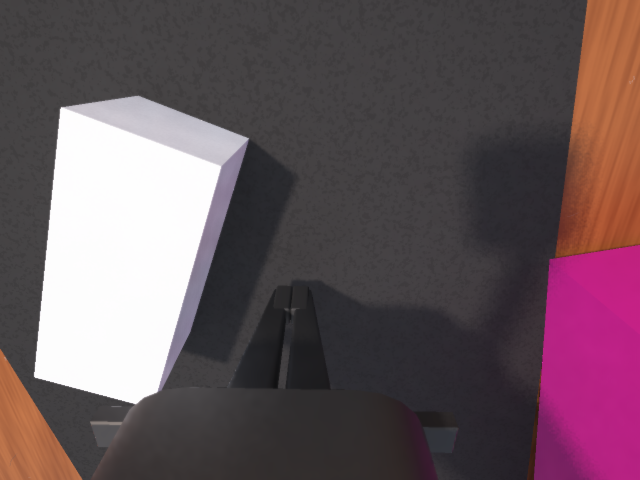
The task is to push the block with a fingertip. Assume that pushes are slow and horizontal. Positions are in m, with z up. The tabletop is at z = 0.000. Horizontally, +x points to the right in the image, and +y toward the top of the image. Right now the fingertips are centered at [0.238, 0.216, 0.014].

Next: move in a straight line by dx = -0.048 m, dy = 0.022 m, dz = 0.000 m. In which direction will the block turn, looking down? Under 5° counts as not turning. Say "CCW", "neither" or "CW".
neither
